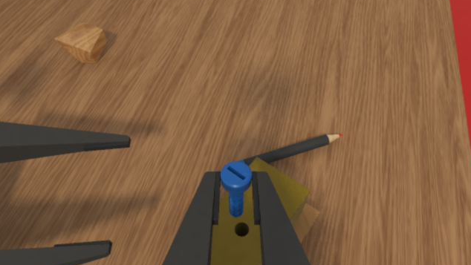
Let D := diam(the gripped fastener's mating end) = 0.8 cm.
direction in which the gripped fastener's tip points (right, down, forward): [0.00, 0.63, 0.77]
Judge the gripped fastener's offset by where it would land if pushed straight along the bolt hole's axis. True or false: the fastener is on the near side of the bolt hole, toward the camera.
False
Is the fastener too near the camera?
No
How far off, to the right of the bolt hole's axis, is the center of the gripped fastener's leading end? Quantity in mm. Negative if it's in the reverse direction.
-3.2
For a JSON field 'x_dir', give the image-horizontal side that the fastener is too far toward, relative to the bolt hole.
left
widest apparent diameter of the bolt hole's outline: 15 px
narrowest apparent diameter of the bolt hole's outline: 14 px
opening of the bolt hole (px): (241, 229)
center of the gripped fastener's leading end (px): (236, 211)
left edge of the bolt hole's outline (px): (234, 229)
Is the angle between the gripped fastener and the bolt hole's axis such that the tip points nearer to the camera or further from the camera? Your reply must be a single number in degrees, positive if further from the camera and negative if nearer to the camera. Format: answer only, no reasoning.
-6
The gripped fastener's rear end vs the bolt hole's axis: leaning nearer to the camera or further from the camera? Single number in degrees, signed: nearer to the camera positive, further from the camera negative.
-6
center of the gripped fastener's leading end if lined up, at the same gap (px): (241, 221)
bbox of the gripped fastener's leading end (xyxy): [229, 205, 242, 217]
